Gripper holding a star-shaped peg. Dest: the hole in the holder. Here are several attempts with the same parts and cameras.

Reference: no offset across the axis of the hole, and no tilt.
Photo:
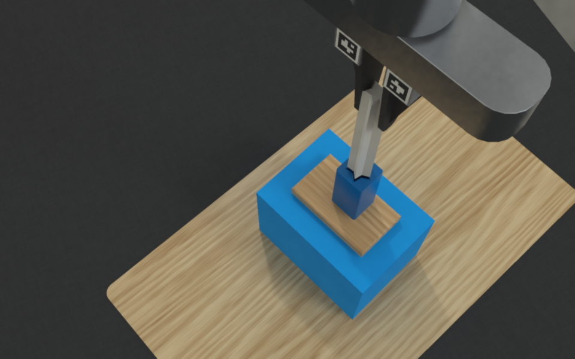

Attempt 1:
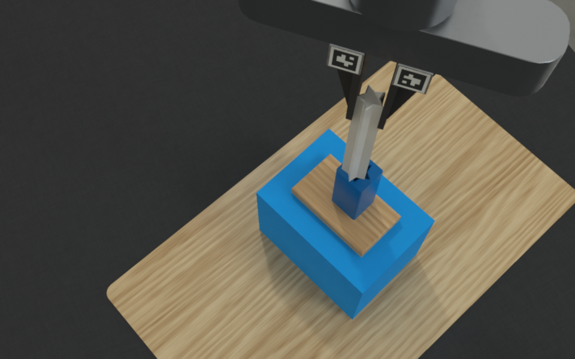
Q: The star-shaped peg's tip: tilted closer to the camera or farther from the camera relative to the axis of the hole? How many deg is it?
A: 1.2° farther
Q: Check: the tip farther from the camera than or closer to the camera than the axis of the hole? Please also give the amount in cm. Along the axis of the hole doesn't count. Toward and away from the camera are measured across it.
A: 0.45 cm closer
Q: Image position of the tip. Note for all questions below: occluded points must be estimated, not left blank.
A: [354, 171]
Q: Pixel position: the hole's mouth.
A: [359, 170]
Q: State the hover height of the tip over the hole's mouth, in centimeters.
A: 0.64

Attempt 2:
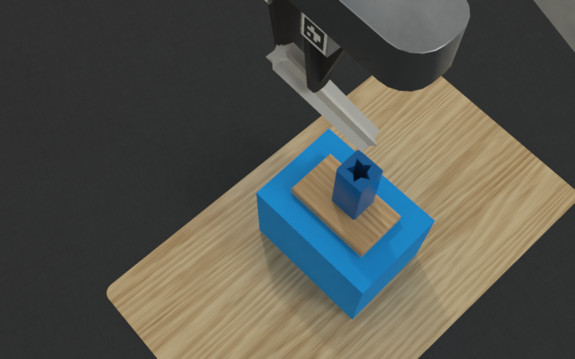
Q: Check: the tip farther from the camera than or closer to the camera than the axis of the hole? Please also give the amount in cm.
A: 0.61 cm closer
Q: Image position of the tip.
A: [368, 140]
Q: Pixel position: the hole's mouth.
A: [359, 170]
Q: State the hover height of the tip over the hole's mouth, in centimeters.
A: 5.48

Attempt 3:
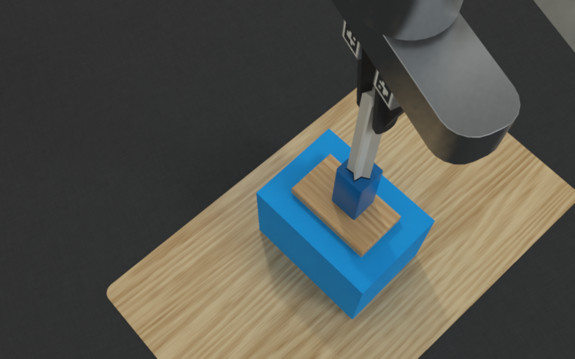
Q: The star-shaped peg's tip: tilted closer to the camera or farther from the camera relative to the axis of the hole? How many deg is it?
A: 0.1° closer
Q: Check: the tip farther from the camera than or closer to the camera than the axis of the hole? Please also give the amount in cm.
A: 0.01 cm closer
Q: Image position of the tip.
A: [359, 170]
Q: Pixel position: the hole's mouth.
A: [359, 170]
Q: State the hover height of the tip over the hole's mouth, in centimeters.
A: 0.02

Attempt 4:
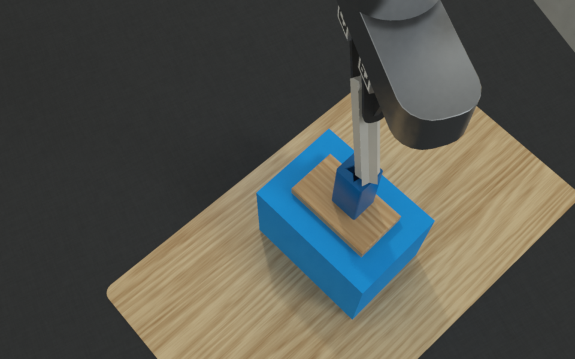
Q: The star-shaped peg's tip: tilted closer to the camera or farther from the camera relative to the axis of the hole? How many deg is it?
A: 7.7° closer
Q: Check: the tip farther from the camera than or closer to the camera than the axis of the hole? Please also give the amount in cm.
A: 0.41 cm closer
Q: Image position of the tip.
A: [368, 177]
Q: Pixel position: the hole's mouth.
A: [359, 170]
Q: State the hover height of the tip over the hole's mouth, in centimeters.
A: 0.14

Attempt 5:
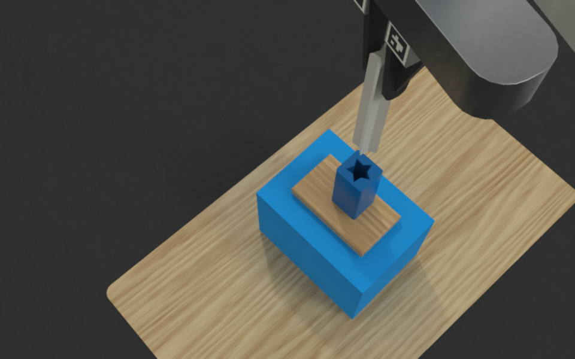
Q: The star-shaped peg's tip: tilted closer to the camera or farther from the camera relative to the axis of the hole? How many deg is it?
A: 0.2° closer
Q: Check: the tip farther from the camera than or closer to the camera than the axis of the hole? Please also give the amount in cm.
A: 0.00 cm
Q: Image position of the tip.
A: [365, 144]
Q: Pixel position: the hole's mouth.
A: [359, 170]
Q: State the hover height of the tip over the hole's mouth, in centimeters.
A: 3.68

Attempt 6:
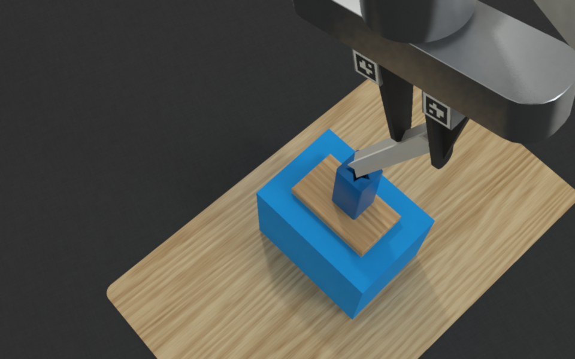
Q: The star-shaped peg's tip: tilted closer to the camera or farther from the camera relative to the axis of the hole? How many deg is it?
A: 11.4° farther
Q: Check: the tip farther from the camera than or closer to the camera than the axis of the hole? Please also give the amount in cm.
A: 0.29 cm closer
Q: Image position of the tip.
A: [359, 165]
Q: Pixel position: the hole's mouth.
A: [359, 170]
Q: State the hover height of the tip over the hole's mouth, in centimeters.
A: 1.31

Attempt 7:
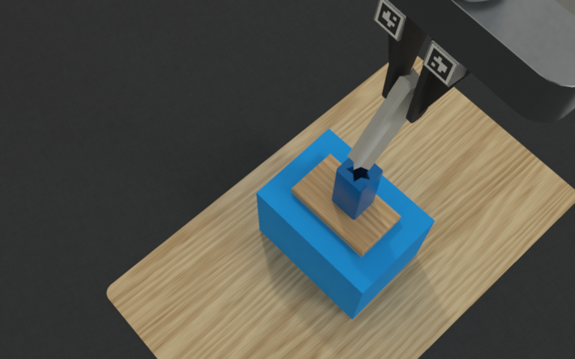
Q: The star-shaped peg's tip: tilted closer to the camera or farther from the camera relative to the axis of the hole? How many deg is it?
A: 3.0° closer
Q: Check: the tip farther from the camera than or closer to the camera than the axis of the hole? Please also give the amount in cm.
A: 0.27 cm closer
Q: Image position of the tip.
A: [359, 160]
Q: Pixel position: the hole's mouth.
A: [359, 170]
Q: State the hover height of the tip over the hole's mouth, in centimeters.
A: 1.95
